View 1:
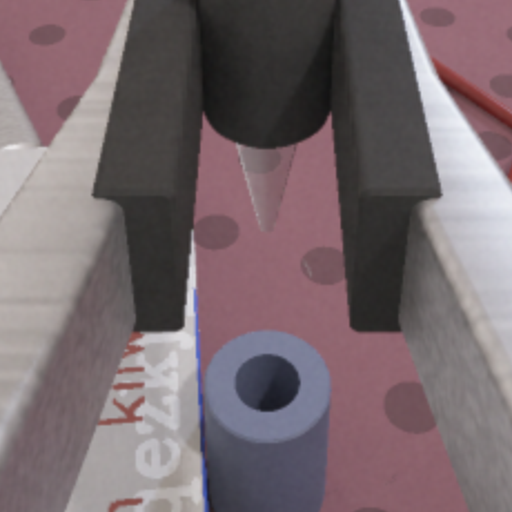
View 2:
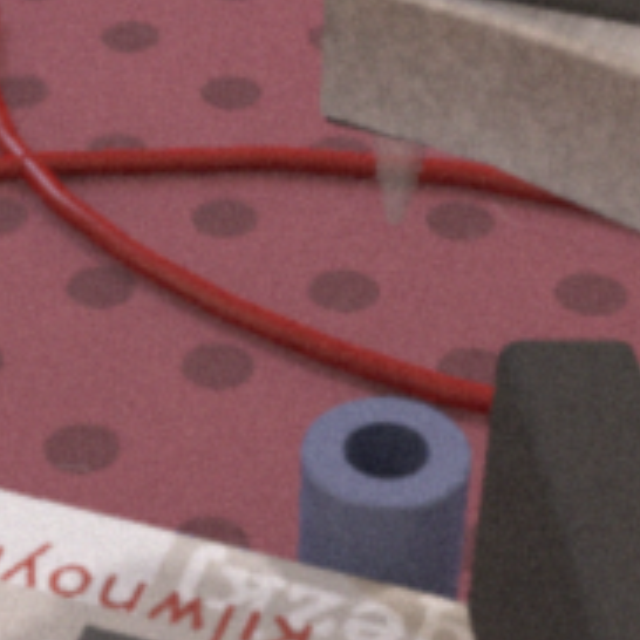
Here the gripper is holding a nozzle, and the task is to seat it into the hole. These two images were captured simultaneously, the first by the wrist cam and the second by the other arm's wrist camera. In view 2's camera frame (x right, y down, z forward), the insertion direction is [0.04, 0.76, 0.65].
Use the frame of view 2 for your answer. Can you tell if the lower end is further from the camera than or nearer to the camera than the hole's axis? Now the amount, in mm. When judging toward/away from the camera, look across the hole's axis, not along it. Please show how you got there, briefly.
View 2: lower end at (395, 219), hole at (386, 450)
View 1: lower end at (267, 227), hole at (267, 382)
Let g be the gap along the axis, d the offset away from view 2's camera, and s the offset to the right in view 2
s ≈ -0.8 mm
In view 2 it looks 26.8 mm out along the axis: 0.75 g + 0.67 d = 26.8
In view 1 it looks 0.0 mm across the axis (right is positive): 0.95 d + 0.32 s = 0.0
Solving: g = 35.5 mm, d = 0.3 mm
So: 0.3 mm further

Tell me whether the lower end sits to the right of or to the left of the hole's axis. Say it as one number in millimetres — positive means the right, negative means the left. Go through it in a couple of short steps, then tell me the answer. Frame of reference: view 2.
Lower end at (395, 219), hole at (386, 450)
Gap along the axis ≈ 35.7 mm
Pushed straight in, it lands at (380, 448)
Its miss has a component of 6.3 px to the left
Scale that way ≈ 7.96 px/mm
Offset = 6.3 / 7.96 = 0.8 mm
So: -0.8
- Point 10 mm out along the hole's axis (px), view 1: (267, 343)
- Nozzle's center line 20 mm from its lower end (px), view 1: (267, 123)
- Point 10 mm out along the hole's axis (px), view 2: (390, 390)
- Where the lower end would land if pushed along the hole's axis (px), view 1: (267, 377)
